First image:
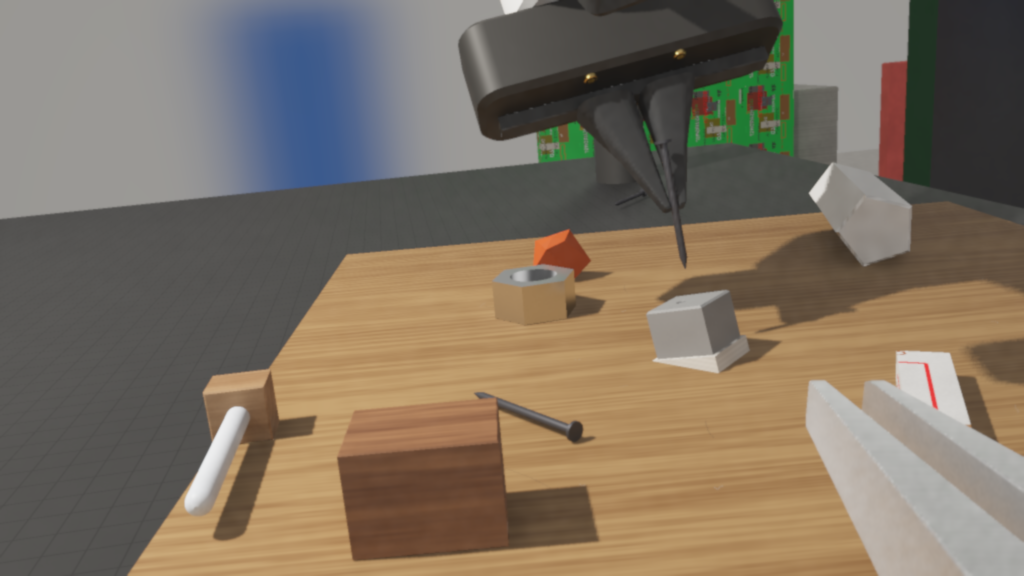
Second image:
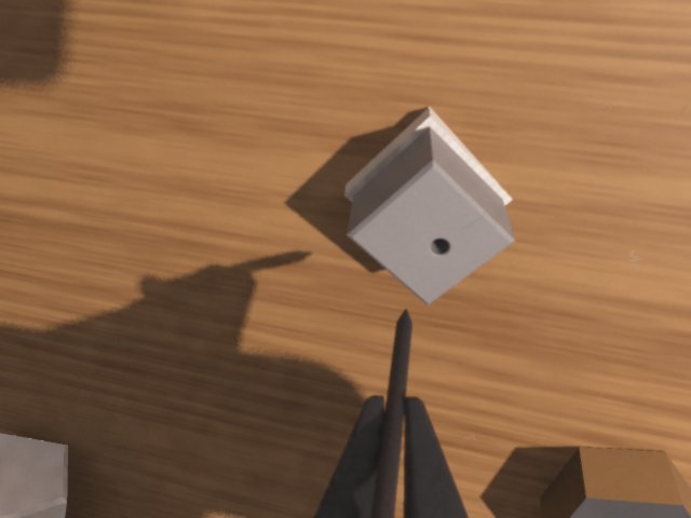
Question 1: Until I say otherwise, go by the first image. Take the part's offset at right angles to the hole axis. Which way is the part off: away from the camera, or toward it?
away

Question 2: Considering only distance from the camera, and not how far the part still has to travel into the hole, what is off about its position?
It is too far from the camera

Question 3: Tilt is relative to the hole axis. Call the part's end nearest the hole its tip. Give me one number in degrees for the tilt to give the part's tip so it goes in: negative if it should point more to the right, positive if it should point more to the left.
-4°

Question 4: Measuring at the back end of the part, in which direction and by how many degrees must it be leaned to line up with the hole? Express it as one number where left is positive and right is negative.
+4°

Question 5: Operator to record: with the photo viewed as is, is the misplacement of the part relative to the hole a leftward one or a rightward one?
Rightward

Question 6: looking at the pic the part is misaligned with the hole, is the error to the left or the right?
to the right
